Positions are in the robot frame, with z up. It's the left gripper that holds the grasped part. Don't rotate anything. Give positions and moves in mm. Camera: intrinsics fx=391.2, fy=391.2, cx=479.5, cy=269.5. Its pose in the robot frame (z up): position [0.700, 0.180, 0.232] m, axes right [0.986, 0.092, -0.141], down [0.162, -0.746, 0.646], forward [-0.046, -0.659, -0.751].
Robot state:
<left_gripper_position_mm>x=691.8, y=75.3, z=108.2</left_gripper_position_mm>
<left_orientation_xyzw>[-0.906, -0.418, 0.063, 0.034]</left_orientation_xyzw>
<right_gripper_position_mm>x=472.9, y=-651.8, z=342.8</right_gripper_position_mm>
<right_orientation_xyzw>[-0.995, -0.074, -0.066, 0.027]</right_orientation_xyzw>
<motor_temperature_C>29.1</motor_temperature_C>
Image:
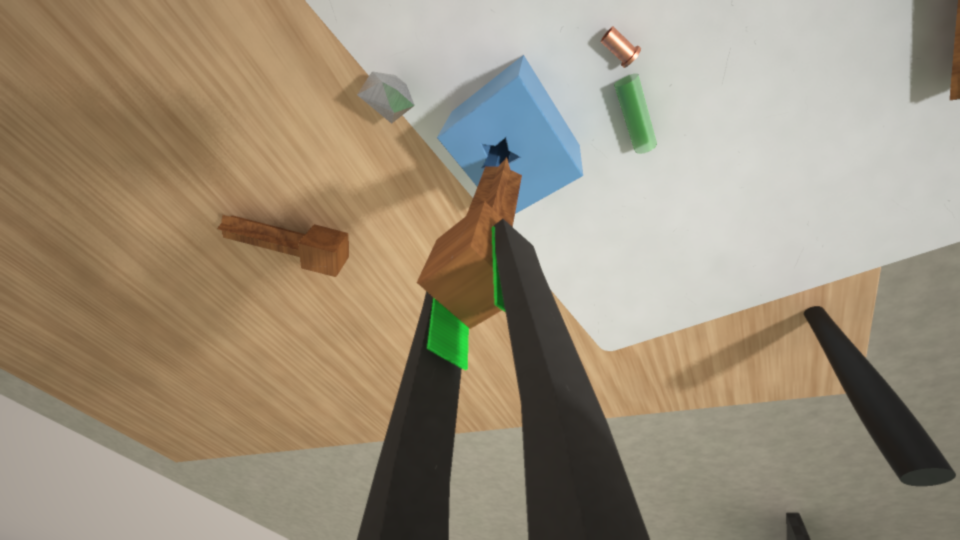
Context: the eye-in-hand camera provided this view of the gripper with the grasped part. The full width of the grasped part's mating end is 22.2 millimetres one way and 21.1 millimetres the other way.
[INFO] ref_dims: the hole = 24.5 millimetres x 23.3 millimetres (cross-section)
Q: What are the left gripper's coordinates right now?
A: x=691.8, y=75.3, z=108.2

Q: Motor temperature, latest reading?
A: 29.1 C

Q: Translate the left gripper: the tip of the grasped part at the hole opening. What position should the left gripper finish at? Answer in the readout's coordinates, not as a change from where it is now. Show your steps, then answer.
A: Now at x=691.8, y=75.3, z=108.2
Move by x=-4.3, y=4.9, z=-13.5
x: 691.8 - 4.3 = 687.5
y: 75.3 + 4.9 = 80.2
z: 108.2 - 13.5 = 94.7
=> x=687.5, y=80.2, z=94.7

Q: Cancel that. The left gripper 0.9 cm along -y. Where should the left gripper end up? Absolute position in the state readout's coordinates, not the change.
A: x=691.8, y=66.3, z=108.2
